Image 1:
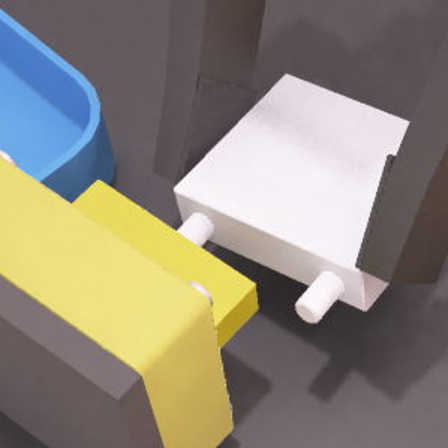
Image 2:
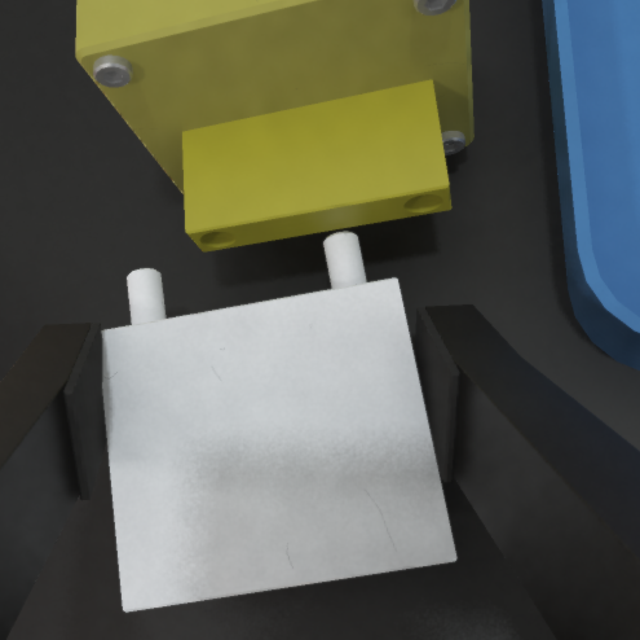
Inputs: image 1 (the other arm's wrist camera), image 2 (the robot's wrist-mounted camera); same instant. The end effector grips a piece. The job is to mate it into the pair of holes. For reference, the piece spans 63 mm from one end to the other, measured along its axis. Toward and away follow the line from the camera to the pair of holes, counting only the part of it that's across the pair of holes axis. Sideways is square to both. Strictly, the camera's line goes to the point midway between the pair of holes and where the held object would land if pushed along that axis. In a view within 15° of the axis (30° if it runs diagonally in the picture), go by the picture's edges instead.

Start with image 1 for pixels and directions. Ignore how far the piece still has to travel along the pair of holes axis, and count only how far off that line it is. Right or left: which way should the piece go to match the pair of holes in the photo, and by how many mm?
Left, 16.7 mm
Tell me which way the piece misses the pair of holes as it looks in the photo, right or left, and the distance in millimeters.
Right, 16.7 millimeters
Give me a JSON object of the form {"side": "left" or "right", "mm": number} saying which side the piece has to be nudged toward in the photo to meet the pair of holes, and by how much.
{"side": "left", "mm": 16.7}
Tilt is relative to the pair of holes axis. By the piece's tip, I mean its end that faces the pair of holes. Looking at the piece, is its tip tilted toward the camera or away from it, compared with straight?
toward
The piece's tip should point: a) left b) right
a
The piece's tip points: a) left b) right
b
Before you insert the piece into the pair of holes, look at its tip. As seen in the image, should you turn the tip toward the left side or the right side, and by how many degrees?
The left side, 2 degrees
